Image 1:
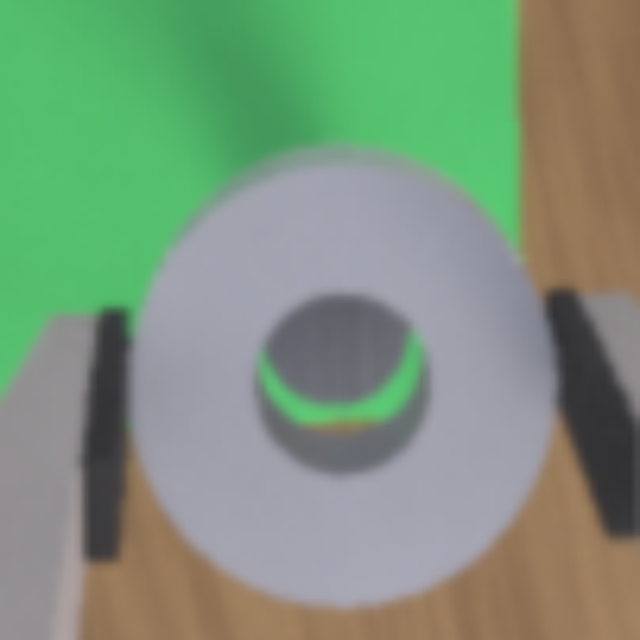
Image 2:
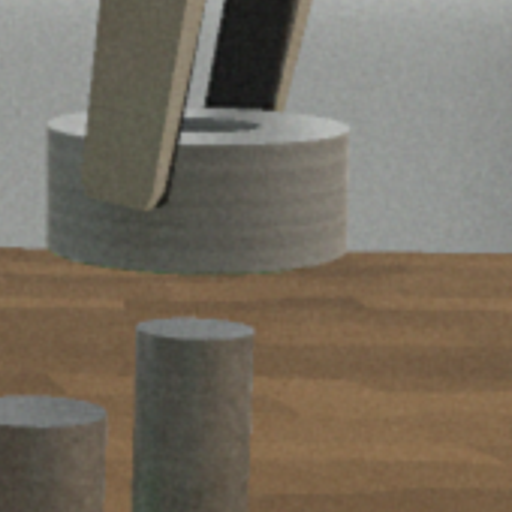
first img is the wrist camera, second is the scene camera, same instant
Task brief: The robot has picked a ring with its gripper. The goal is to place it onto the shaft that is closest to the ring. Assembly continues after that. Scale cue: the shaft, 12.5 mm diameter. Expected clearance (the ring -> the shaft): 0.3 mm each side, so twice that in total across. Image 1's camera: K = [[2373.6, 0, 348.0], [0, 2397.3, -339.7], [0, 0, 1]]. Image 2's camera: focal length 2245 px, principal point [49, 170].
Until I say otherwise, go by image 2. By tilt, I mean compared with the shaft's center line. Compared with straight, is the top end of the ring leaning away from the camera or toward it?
Toward
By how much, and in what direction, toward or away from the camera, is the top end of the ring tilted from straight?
2° toward the camera
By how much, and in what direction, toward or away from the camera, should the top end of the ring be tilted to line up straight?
2° away from the camera
